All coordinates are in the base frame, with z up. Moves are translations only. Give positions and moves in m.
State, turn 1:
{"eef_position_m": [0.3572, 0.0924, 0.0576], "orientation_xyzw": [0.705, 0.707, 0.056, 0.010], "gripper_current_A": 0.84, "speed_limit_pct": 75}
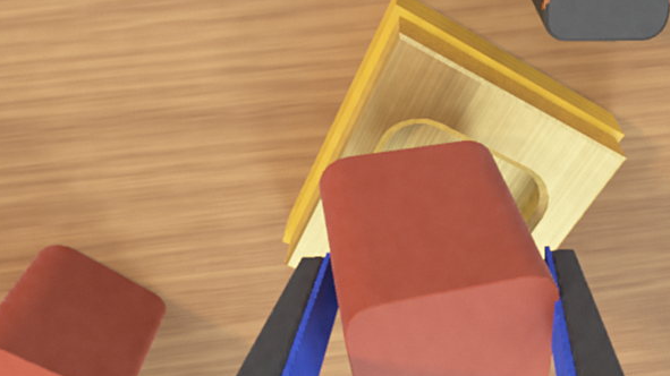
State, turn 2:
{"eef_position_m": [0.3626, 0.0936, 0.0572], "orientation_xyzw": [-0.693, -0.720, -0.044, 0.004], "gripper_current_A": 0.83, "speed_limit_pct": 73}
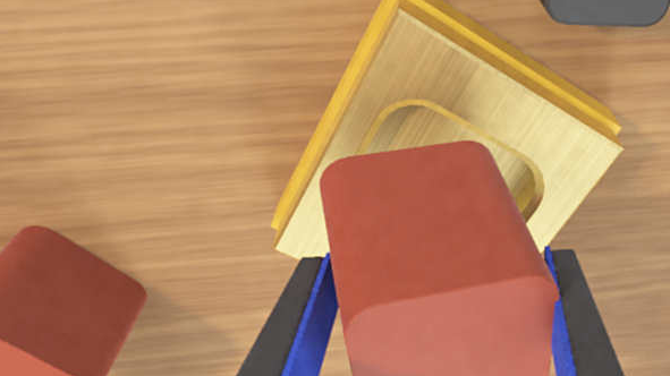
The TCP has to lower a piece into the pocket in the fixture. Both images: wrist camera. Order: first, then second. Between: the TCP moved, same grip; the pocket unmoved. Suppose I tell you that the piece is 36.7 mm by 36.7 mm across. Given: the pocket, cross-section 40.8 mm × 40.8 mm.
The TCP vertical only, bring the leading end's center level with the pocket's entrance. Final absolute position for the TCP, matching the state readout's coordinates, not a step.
[0.3626, 0.0936, 0.0432]
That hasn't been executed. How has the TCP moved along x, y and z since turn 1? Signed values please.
[0.0054, 0.0012, -0.0004]
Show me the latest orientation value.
[-0.693, -0.720, -0.044, 0.004]
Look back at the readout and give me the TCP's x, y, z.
[0.3626, 0.0936, 0.0572]
